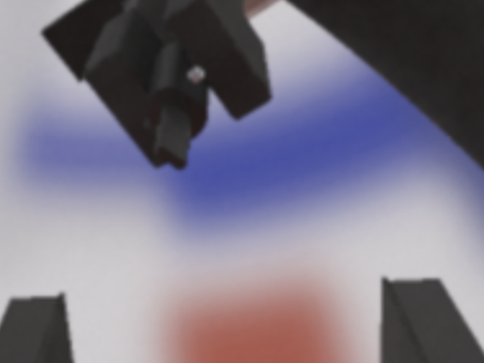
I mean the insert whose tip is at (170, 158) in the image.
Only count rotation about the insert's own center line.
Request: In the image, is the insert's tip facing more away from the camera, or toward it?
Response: Toward

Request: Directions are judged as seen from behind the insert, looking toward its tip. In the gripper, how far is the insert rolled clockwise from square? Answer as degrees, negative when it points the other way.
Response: +18

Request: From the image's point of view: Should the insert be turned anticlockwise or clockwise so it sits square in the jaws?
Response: Clockwise

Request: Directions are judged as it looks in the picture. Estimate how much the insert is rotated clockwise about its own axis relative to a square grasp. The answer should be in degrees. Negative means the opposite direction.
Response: -18
